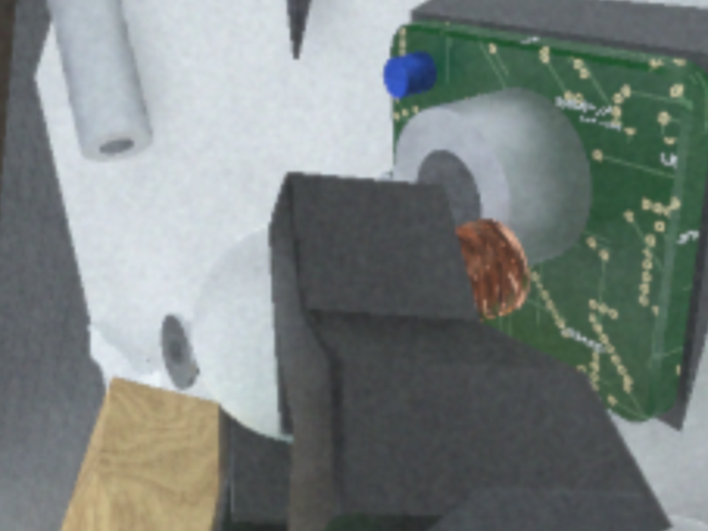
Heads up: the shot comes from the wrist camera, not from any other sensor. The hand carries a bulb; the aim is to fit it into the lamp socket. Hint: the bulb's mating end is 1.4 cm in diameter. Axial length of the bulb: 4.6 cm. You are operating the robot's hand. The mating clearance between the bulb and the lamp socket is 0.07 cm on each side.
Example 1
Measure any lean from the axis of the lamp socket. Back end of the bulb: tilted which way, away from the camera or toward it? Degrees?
Away from the camera, 3°
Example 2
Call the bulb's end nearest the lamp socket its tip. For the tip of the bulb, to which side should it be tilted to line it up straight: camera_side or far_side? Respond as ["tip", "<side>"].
["tip", "far_side"]
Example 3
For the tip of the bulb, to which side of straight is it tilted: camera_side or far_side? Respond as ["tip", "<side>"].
["tip", "camera_side"]
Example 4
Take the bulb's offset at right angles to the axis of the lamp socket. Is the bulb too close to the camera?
Yes.
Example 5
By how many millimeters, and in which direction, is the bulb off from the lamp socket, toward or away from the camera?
11 mm toward the camera
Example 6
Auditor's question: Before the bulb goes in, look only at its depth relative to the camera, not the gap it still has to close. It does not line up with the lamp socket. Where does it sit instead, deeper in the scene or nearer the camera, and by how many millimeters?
Nearer the camera, 11 mm
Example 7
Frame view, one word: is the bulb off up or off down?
down
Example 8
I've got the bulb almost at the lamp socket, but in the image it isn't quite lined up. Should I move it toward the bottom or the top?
top
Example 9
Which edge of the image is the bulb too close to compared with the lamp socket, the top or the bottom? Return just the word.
bottom
